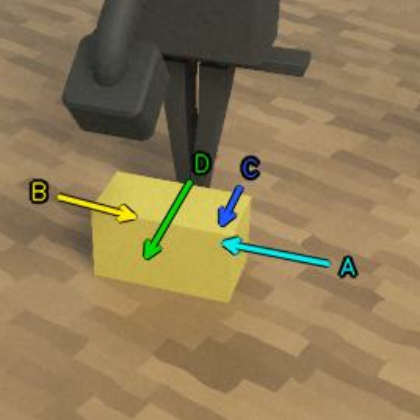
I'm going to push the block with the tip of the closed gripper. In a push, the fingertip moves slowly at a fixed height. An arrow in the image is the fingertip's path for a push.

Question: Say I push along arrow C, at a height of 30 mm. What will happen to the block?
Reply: It slides, and turns clockwise by about 30° (seen from above).
